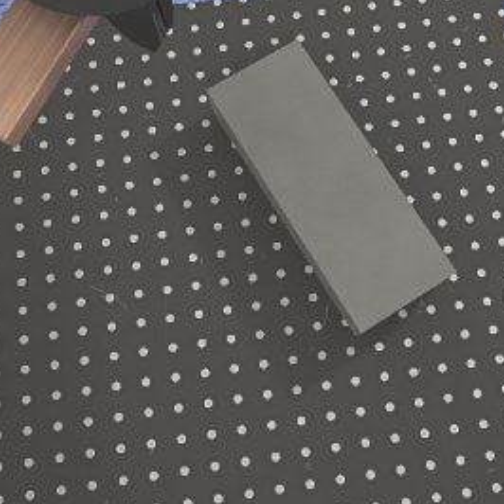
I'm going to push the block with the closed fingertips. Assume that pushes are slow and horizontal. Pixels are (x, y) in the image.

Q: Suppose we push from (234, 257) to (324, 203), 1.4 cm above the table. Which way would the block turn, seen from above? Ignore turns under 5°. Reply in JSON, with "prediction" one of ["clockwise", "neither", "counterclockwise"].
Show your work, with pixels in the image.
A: In the image, it goes mostly right.
The center of mass is at (326, 186).
The push's line passes below the center of mass.
Pushing right, below the center of mass, turns it counterclockwise.
Answer: {"prediction": "counterclockwise"}
